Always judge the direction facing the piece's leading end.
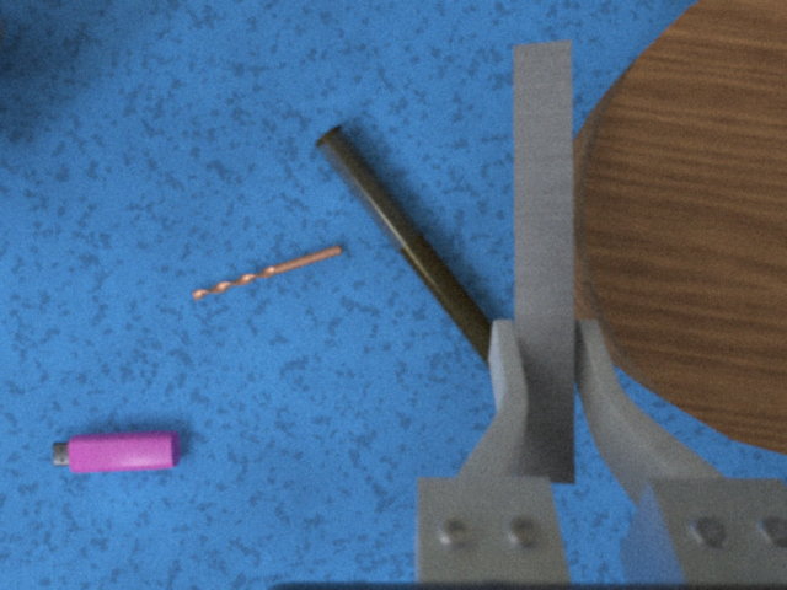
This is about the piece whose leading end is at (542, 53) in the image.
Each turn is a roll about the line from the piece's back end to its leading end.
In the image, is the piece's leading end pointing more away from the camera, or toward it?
away

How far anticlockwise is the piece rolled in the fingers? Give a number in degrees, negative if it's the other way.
-14

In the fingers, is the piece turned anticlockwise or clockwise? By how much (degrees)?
14 degrees clockwise
